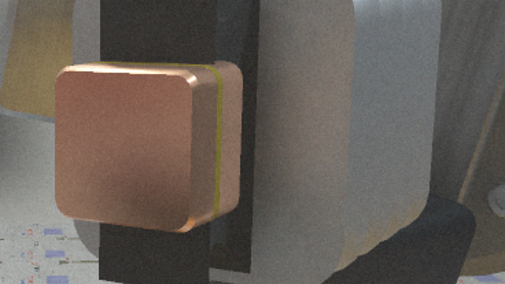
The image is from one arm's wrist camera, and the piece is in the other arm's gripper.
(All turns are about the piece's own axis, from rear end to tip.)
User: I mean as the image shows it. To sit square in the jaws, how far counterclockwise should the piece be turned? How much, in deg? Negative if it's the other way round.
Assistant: -13.6
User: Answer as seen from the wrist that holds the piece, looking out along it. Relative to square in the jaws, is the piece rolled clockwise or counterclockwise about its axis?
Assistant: Clockwise
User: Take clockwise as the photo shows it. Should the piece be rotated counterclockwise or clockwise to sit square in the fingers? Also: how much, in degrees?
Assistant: Clockwise, 13.6°
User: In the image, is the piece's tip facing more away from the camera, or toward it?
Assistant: Toward
